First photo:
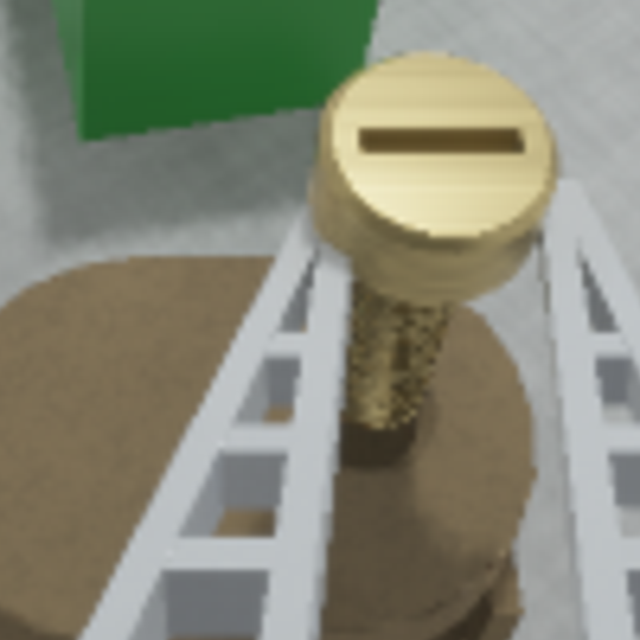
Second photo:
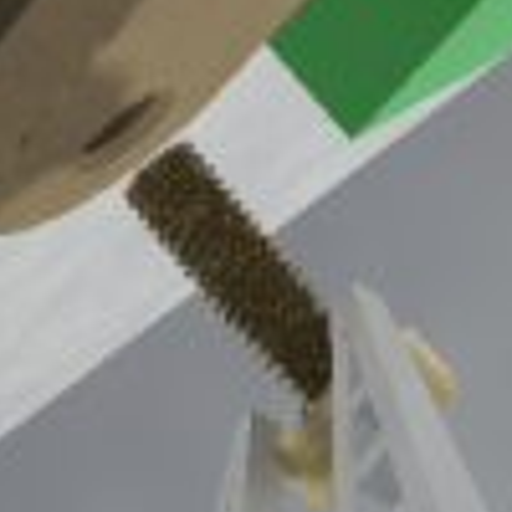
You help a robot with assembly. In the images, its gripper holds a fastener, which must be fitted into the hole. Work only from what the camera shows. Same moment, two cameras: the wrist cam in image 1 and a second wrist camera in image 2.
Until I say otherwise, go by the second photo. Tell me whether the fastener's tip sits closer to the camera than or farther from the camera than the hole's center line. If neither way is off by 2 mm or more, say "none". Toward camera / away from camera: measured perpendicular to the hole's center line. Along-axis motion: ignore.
none
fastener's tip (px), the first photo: (374,381)
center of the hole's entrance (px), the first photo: (366,408)
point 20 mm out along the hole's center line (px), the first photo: (398,298)
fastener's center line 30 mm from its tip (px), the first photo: (426,198)
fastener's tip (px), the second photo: (156,168)
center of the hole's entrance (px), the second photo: (126,131)
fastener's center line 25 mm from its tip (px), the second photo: (308,351)
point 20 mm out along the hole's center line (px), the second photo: (244,275)
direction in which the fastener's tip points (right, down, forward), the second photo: [-0.65, -0.74, 0.19]
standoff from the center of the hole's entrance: 5.2 mm
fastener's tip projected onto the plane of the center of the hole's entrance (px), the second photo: (125,131)
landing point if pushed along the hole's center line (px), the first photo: (366,408)
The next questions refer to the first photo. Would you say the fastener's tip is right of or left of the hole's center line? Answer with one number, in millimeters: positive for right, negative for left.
0.0
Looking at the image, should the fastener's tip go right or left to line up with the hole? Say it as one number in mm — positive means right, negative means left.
0.0
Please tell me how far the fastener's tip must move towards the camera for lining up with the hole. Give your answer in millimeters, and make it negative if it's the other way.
0.0
